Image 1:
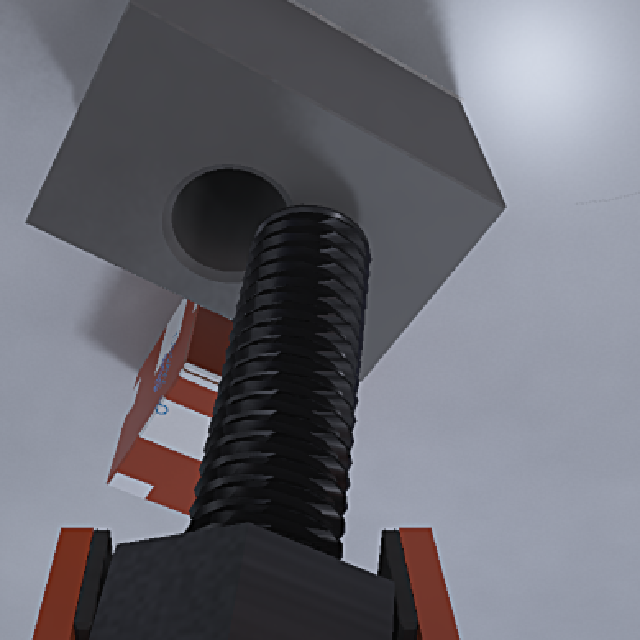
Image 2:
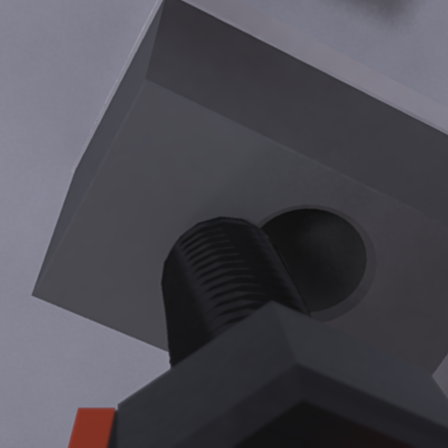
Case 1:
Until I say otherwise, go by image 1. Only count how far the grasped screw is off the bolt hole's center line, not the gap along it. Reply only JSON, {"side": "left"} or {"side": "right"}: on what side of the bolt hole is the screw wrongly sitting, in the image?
{"side": "right"}

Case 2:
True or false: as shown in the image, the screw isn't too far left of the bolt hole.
True

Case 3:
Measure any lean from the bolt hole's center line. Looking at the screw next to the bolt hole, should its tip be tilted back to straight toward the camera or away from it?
Its tip should be tilted back away from the camera.

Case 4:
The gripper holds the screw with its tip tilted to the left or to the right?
The tip is tilted to the right.

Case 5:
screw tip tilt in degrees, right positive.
7

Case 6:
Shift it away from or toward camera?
Toward

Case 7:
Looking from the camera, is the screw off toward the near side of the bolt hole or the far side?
Far side
